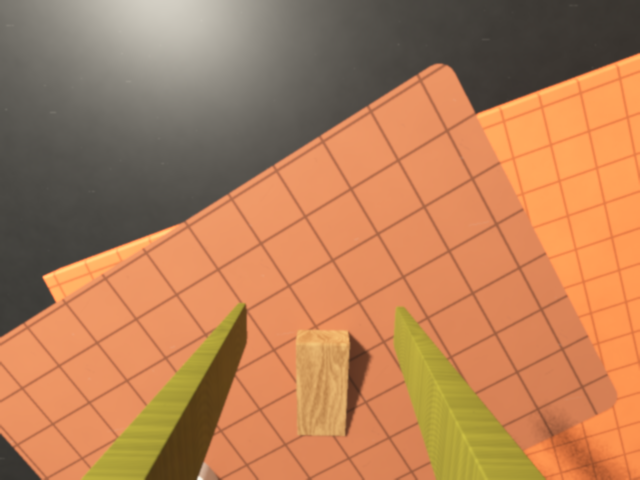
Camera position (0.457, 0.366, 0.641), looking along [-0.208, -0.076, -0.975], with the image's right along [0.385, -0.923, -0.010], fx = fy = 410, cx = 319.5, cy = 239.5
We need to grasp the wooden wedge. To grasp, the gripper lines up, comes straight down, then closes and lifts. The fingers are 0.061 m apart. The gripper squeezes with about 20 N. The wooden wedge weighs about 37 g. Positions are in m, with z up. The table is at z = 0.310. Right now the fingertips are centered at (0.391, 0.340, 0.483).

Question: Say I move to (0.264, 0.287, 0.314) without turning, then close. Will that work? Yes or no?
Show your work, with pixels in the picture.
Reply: Open fingertips: (288, 386) and (356, 388)
Their height above the table: 0.004 m
Way in: clear.
The fingers overlap it by 0.011 m from their tips.
Width at the pads: 0.043 m
Once gripped, the pads press on it head-on.
Weight: about 37 g
Center of mass: (322, 374), 0.015 m horizontally from the middle of where it's gripped
The pads can hold that.
Answer: Yes

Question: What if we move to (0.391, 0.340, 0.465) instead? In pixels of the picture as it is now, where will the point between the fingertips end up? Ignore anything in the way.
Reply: (319, 306)

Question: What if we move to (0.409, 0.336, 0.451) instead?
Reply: (343, 267)
